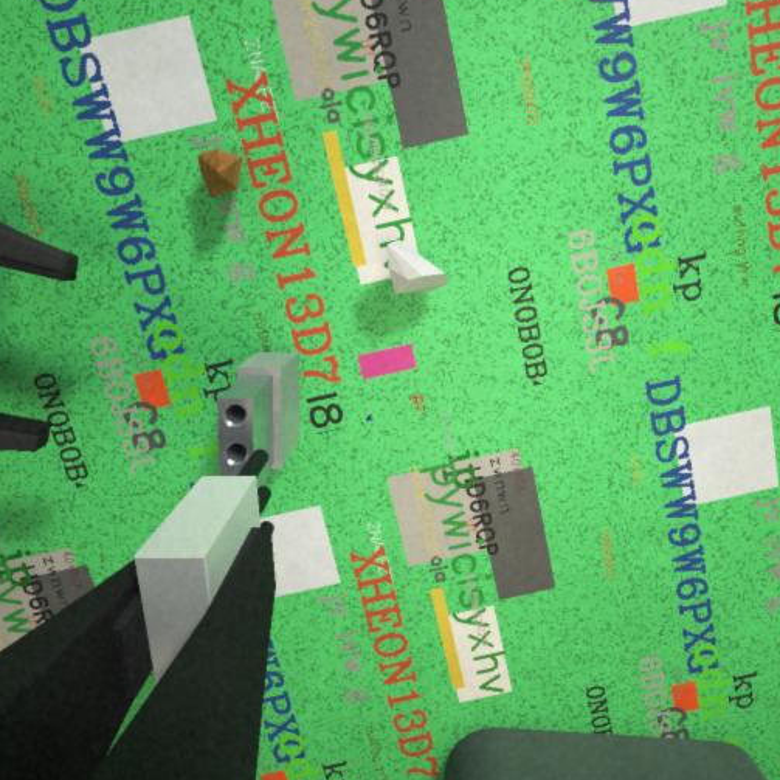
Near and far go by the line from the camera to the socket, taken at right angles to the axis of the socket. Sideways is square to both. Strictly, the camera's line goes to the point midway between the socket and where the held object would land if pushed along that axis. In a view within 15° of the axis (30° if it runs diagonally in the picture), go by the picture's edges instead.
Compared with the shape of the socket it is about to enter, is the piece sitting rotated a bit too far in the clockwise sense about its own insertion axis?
No

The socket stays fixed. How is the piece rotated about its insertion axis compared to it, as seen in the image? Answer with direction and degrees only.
counterclockwise 2 degrees

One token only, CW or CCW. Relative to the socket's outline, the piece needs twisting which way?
CW

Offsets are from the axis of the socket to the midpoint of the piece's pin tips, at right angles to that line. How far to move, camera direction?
6 mm toward the camera.

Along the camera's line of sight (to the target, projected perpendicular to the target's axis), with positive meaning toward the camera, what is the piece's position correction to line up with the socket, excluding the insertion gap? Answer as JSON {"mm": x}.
{"mm": 6}

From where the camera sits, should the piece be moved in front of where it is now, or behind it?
in front

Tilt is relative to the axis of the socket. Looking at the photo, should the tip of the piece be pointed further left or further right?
It should be pointed further left.

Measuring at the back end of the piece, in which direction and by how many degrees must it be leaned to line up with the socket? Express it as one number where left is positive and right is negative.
-3°

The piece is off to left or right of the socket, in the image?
Right

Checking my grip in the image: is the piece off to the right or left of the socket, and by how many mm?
Right, 13 mm

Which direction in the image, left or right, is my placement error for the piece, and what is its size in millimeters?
Right, 13 mm

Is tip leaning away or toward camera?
toward

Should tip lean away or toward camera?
away
